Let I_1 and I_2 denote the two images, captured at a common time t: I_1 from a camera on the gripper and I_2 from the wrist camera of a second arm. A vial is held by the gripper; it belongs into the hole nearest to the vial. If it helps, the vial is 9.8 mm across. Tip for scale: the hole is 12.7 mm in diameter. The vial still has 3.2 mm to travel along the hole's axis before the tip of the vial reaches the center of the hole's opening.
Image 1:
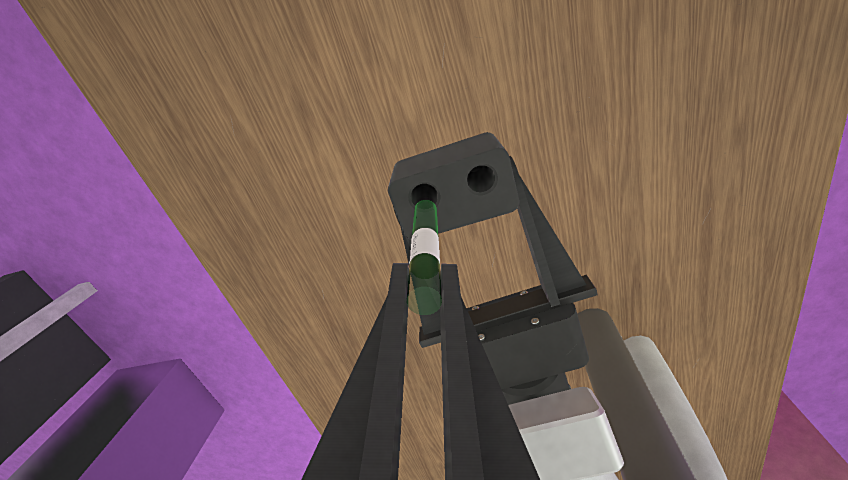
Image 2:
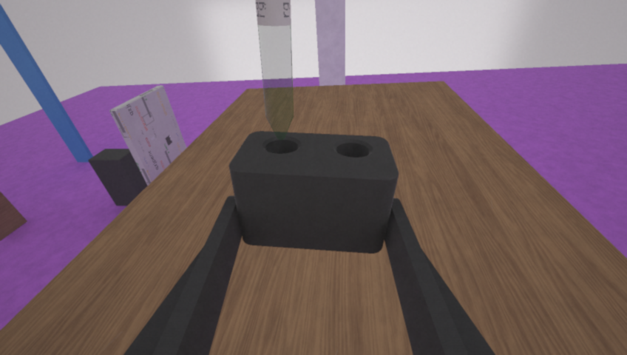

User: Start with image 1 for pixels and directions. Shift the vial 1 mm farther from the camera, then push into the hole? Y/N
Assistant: No. That move goes the wrong way. Move the vial 1 mm closer to the camera. Then push it straight in.
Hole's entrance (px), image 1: x=424, y=197
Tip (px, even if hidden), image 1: x=425, y=202
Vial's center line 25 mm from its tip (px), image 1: x=425, y=226
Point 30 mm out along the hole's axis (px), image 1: x=423, y=225
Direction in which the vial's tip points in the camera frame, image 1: [0.01, -0.46, 0.89]
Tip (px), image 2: x=281, y=138
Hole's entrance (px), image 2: x=281, y=144
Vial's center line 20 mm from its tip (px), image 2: x=277, y=83
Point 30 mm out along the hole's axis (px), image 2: x=276, y=59
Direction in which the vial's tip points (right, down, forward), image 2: [-0.01, 0.83, 0.55]
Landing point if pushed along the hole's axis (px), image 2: x=281, y=146
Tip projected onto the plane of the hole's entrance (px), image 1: x=425, y=200
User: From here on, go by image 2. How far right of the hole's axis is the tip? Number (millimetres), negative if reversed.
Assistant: 0
